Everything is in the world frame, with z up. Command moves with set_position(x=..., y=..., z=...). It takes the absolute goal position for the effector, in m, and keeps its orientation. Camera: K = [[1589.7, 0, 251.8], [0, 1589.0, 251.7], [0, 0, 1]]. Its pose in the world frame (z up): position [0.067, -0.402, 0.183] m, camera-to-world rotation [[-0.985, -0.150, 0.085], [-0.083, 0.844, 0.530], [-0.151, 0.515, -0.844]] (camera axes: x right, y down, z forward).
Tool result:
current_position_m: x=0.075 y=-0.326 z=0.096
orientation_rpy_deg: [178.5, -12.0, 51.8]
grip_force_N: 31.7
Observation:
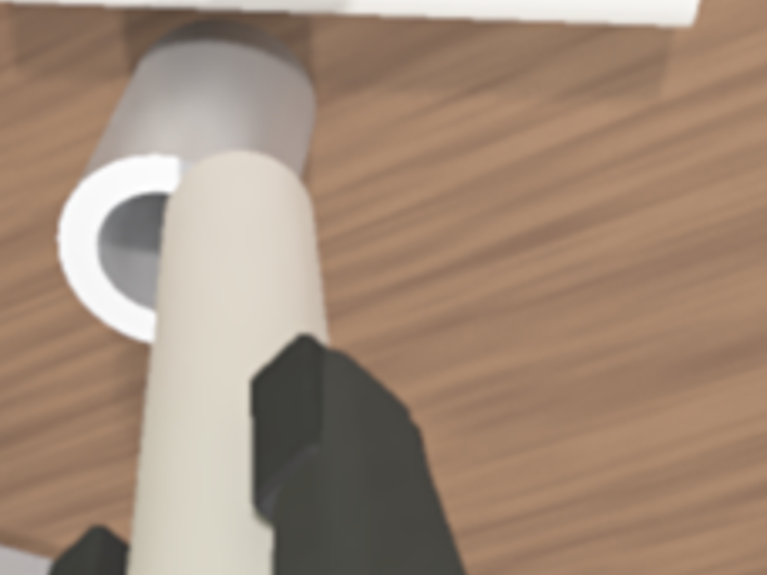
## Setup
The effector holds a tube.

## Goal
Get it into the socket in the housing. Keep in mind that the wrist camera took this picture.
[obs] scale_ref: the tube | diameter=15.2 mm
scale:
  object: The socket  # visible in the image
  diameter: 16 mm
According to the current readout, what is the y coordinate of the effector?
-0.326 m
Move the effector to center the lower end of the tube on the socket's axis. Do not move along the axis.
set_position(x=0.083, y=-0.317, z=0.096)
